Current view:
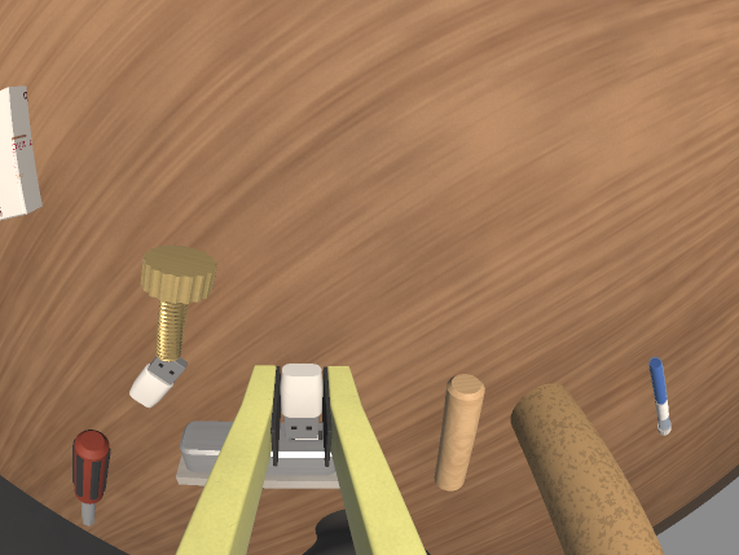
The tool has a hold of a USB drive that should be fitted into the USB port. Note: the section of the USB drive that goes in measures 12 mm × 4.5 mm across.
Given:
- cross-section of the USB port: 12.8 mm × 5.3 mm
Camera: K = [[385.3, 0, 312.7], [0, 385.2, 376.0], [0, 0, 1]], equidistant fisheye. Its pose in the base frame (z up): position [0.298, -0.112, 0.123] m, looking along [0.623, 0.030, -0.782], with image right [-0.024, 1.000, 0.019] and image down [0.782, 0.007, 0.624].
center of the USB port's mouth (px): [306, 435]
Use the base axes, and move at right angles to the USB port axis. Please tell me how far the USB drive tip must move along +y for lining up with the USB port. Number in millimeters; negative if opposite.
2.2
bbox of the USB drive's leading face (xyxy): [285, 429, 317, 438]
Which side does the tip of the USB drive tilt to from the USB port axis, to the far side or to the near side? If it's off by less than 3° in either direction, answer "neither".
neither
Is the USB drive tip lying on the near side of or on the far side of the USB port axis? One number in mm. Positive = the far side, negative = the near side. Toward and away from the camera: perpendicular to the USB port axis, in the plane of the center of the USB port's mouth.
-9.4
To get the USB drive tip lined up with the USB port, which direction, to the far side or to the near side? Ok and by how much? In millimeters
9.4 mm to the far side
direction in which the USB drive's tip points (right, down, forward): [-0.02, 0.78, 0.63]
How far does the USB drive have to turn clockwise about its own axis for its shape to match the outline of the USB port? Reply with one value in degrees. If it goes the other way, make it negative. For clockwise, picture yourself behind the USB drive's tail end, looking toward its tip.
0.0
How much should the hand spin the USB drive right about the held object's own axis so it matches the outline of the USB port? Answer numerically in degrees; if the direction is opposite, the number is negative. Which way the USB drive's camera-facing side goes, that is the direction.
0.0
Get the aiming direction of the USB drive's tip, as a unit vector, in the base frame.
[1.00, 0.00, 0.00]
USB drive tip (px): [301, 434]
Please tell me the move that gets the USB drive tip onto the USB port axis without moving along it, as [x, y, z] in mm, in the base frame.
[0.0, 2.2, -9.4]
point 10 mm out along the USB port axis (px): [307, 417]
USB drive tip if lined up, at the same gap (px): [307, 416]
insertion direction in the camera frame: [-0.02, 0.78, 0.62]
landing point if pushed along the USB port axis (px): [301, 452]
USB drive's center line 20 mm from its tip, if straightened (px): [301, 393]
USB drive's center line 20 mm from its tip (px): [301, 393]
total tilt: 0.2°
